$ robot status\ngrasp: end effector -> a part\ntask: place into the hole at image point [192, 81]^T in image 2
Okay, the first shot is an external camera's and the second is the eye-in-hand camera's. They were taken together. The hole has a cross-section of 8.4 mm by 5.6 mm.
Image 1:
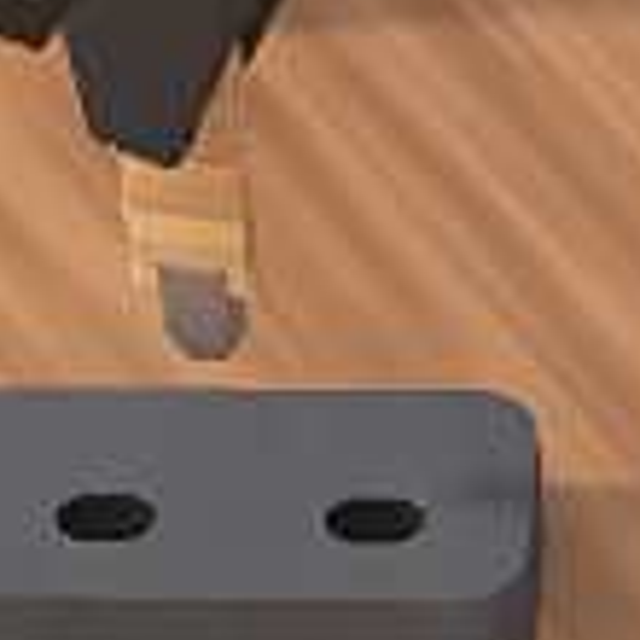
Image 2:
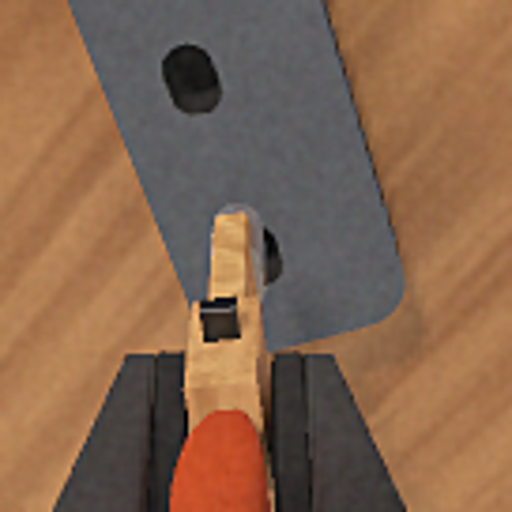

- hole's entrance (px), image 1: (106,516)
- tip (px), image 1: (208,349)
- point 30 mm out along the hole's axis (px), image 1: (69,259)
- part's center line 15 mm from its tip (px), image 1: (191,218)
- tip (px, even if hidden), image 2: (240,223)
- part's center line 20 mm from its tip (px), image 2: (235,327)
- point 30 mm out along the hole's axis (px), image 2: (175,197)
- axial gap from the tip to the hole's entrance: 17.4 mm
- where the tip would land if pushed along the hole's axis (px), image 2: (242,154)
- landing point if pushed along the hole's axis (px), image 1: (226,496)
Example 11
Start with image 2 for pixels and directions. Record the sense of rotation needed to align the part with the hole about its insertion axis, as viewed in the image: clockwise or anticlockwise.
anticlockwise
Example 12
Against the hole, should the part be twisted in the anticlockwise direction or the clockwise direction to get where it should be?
anticlockwise
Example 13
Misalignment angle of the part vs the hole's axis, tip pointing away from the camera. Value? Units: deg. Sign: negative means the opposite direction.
0
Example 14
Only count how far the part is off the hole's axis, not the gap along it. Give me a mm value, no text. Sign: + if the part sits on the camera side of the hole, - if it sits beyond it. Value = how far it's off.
-8.4
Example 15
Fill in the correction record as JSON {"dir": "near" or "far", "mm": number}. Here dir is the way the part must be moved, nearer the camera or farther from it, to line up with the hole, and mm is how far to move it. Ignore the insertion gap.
{"dir": "near", "mm": 8.4}
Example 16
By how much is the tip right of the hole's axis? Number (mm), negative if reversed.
6.3
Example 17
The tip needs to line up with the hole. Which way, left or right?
left
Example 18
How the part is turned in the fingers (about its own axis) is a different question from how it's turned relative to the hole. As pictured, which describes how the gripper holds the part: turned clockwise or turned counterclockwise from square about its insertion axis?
It's held turned counterclockwise from square.
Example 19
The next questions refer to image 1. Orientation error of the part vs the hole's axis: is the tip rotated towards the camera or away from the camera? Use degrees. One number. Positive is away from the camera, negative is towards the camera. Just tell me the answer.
1
